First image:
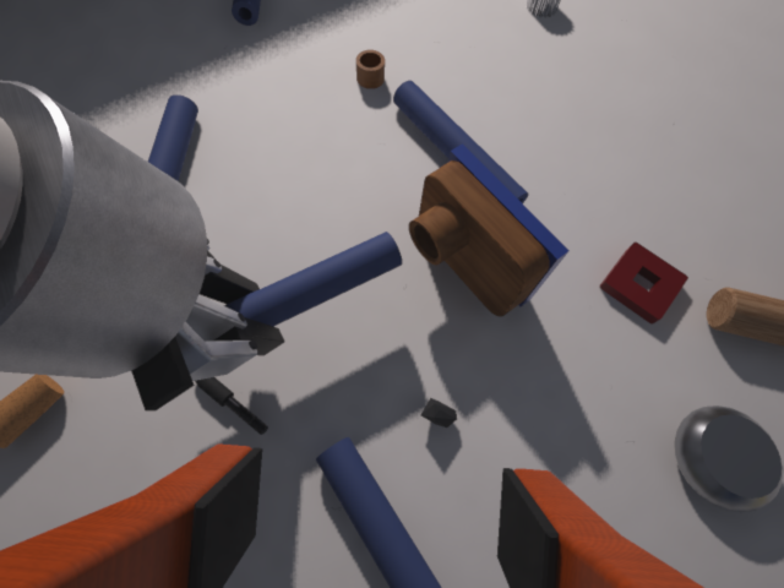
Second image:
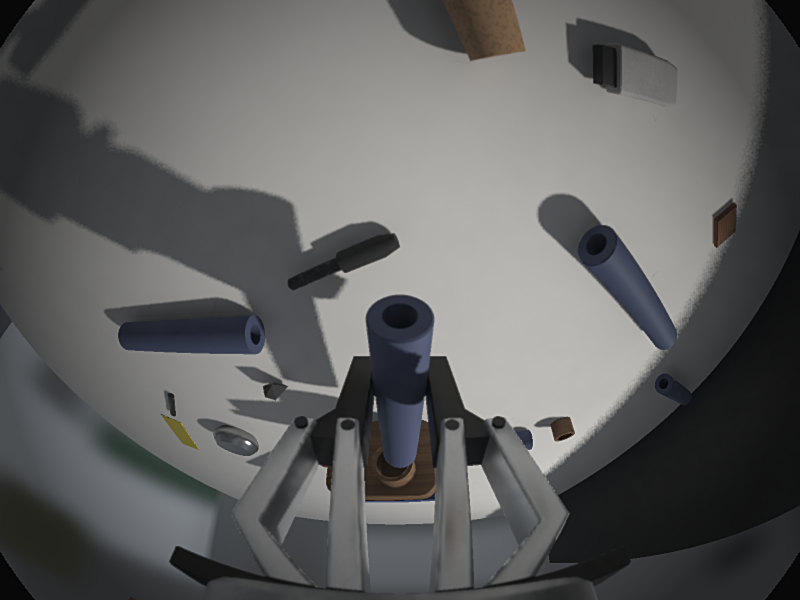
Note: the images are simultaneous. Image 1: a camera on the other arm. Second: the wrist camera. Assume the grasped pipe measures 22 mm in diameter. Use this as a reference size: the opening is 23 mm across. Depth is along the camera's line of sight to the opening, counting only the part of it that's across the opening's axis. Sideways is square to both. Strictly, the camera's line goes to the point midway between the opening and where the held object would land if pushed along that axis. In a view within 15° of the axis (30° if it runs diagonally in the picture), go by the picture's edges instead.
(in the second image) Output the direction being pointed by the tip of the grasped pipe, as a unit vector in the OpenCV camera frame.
[0.00, 0.75, 0.66]
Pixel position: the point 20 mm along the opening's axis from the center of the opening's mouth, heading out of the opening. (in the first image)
[397, 260]
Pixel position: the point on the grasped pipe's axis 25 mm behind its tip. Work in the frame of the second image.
[399, 439]
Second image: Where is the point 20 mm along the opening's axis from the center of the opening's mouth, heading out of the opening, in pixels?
[386, 453]
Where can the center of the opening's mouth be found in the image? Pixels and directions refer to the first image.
[424, 243]
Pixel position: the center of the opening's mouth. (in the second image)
[391, 462]
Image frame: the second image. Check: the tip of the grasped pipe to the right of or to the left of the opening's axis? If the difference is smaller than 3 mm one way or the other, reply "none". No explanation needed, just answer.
right
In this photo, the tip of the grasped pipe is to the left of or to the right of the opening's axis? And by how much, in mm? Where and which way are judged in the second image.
8.2 mm right
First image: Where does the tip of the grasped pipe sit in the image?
[393, 248]
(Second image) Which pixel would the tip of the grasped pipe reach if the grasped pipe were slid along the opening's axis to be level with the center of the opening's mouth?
[403, 459]
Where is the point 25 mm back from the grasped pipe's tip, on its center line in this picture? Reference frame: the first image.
[355, 266]
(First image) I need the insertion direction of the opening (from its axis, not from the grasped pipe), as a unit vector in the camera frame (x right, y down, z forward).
[0.80, -0.54, 0.26]
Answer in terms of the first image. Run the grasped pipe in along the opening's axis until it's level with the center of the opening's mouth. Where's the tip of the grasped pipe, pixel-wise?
[415, 234]
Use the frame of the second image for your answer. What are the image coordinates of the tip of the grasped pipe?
[399, 452]
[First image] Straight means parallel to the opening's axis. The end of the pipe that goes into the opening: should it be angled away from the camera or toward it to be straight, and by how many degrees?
Away from the camera, 3.1°
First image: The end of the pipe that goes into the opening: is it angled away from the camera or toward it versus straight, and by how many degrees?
Toward the camera, 3.1°
